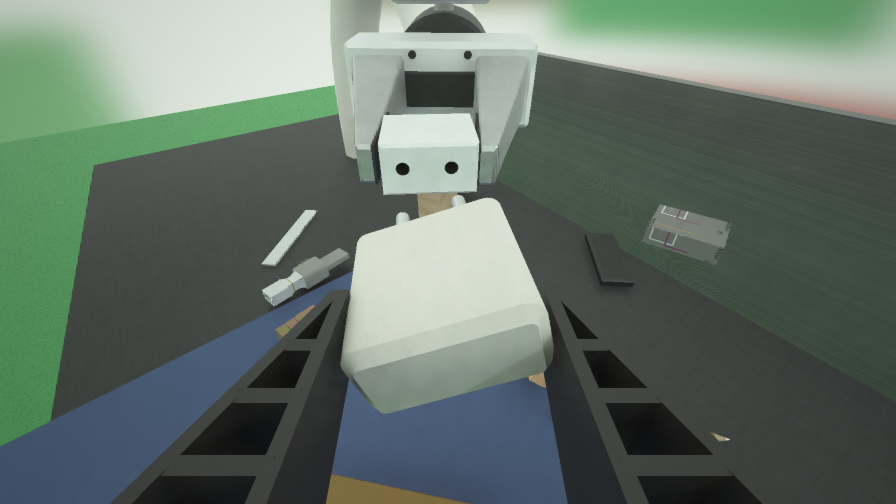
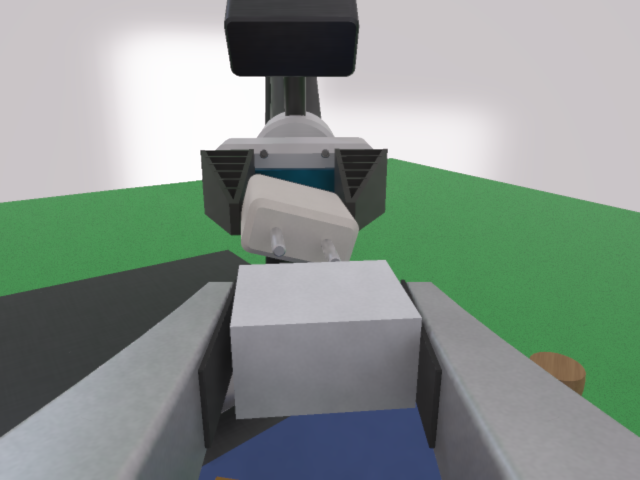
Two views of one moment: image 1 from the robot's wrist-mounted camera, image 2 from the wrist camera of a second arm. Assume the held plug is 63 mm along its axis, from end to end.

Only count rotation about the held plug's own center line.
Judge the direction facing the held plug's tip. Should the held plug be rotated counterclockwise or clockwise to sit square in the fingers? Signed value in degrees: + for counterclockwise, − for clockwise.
16

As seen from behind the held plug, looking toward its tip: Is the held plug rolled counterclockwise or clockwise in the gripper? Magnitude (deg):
16 deg counterclockwise

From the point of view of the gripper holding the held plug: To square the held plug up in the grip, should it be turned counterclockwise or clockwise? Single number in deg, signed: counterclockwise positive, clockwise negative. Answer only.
-16

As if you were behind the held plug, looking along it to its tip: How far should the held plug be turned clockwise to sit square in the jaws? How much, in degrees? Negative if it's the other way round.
16

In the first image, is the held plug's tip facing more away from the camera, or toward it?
Away
